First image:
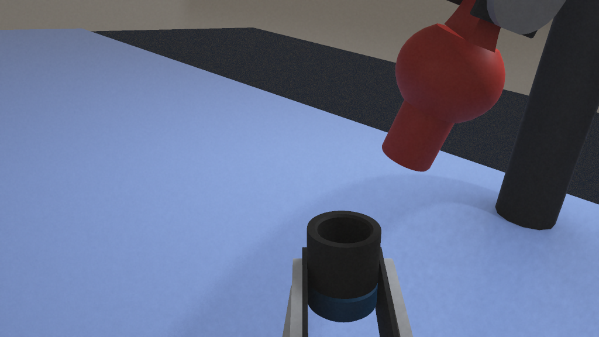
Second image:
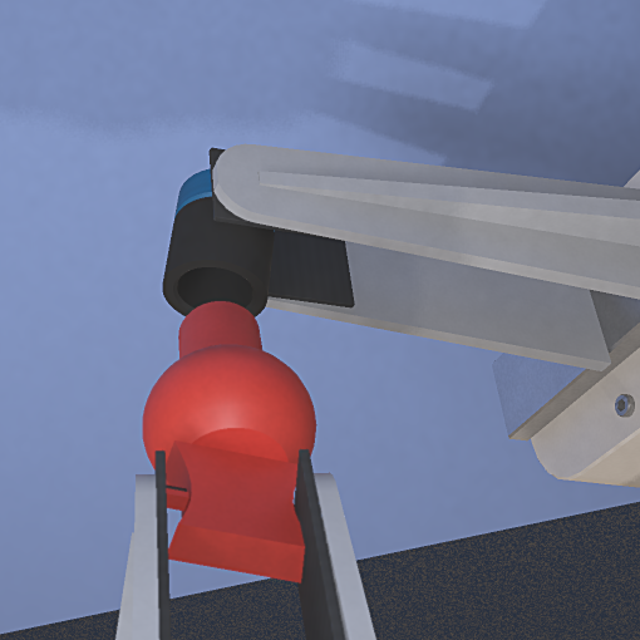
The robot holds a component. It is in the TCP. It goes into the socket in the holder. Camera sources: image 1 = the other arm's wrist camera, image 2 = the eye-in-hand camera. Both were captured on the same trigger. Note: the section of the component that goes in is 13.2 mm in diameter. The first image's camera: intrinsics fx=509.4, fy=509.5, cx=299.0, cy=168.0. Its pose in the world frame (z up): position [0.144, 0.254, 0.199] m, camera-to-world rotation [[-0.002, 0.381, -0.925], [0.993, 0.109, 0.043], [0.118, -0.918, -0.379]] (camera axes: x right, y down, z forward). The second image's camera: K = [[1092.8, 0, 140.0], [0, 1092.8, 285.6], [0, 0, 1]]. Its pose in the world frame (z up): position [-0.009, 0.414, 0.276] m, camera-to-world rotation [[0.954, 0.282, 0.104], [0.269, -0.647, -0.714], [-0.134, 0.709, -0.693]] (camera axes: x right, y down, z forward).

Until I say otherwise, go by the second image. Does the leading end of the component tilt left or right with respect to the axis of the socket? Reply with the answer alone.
Left

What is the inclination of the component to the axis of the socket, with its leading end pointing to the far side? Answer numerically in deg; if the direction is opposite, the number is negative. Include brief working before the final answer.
If it were straight, the component would be seen about 55° from end-on
It's seen about 36° from end-on
Its rear end leans 55 - 36 = 19° to the near side, so its leading end points to the far side
Final answer: 19

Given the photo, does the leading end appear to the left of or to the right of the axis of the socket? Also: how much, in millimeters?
1.7 mm right

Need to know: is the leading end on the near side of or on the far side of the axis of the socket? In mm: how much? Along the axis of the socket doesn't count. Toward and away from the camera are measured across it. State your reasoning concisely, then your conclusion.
The second image: leading end at [218, 332], socket at [214, 293]
The first image: leading end at [404, 157], socket at [344, 227]
Let g be the gap along the axis, d the offset away from the second image's camera, and s the offset to the right in the second image
s ≈ 1.7 mm
In the second image it looks 6.2 mm out along the axis: 0.8 g + 0.6 d = 6.2
In the first image it looks 14.7 mm across the axis (right is positive): -0.95 d + 0.32 s = 14.7
Solving: g = 18.9 mm, d = -14.9 mm
Final answer: 14.9 mm to the near side
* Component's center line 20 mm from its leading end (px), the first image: [442, 86]
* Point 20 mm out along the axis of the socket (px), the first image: [346, 157]
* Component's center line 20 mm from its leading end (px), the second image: [227, 412]
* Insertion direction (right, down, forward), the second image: [0.15, -0.78, 0.60]
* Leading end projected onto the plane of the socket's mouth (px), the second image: [231, 243]
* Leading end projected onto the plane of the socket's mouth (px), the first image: [399, 224]

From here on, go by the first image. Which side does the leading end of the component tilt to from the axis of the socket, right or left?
Left
